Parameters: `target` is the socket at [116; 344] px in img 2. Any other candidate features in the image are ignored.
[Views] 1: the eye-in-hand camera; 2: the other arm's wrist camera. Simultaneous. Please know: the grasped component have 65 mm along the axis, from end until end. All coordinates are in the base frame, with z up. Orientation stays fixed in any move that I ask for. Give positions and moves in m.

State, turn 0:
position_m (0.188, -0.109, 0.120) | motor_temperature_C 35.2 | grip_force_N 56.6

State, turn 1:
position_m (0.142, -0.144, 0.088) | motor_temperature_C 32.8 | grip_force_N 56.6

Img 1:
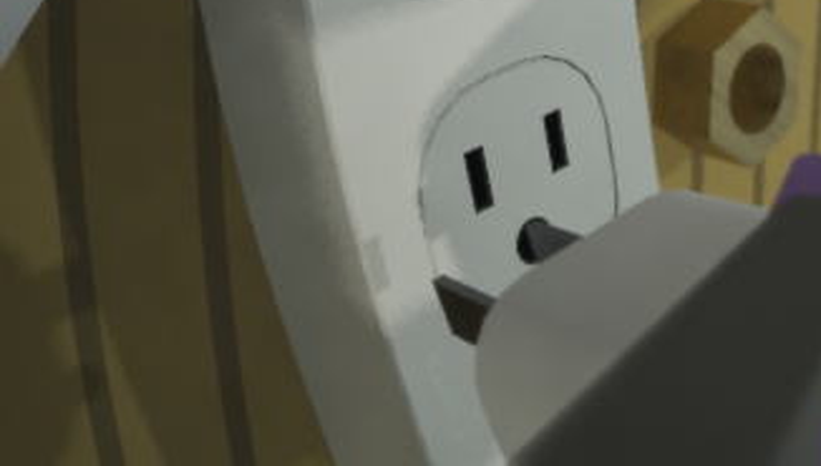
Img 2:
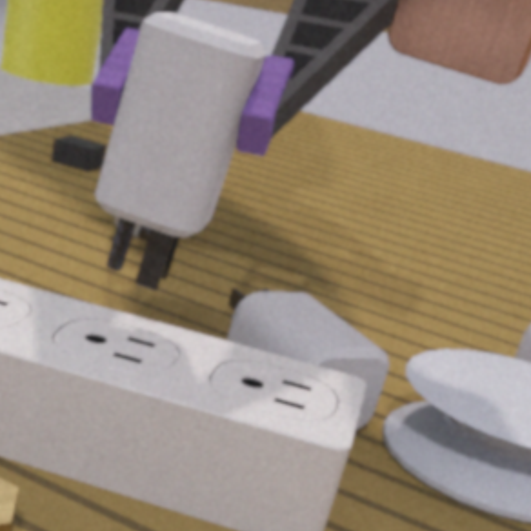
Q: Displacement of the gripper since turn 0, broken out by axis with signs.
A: (-0.046, -0.035, -0.032)
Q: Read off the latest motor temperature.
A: 32.8 C
